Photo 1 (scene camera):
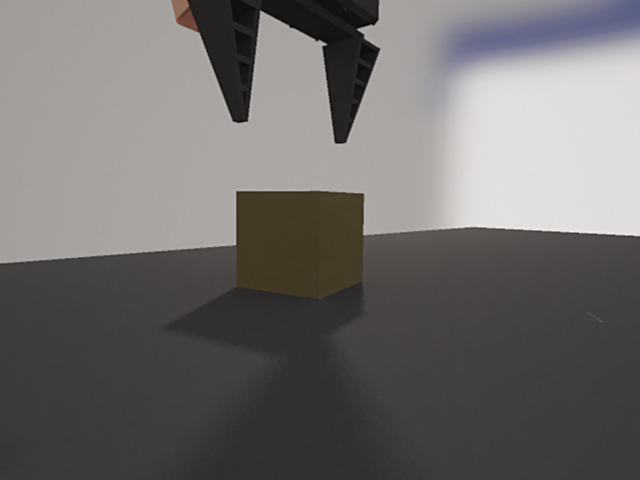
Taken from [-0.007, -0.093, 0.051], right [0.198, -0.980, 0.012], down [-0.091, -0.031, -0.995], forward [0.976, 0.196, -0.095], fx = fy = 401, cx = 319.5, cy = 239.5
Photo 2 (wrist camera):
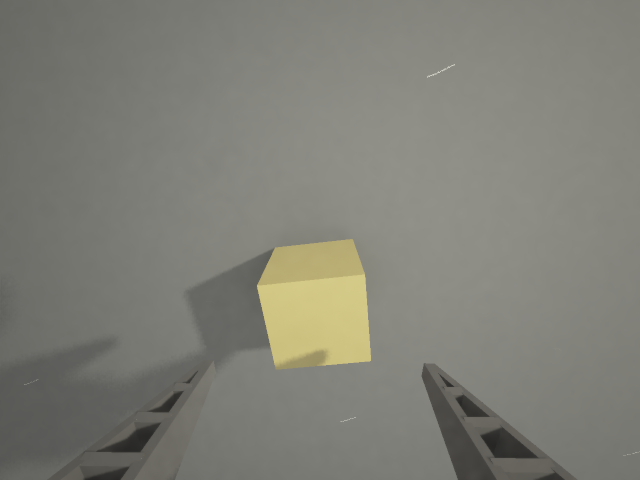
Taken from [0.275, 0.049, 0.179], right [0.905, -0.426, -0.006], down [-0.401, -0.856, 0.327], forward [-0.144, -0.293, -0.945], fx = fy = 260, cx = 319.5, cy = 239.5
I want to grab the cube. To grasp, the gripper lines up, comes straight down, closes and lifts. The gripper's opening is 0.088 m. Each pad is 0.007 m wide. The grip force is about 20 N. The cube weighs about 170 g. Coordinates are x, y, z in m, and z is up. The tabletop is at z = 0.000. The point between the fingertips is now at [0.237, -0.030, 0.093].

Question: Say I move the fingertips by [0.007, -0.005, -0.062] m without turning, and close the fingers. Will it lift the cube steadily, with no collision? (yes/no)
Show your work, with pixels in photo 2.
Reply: Open fingertips: [265, 293] and [400, 295]
Their height above the table: 0.030 m
Way in: clear.
The fingers overlap it by 0.027 m from their tips.
Width at the pads: 0.057 m
Once gripped, the pads press on it head-on.
Weight: about 170 g
Center of mass: [317, 298], 0.004 m horizontally from the middle of where it's gripped
The pads can hold that.
Answer: yes
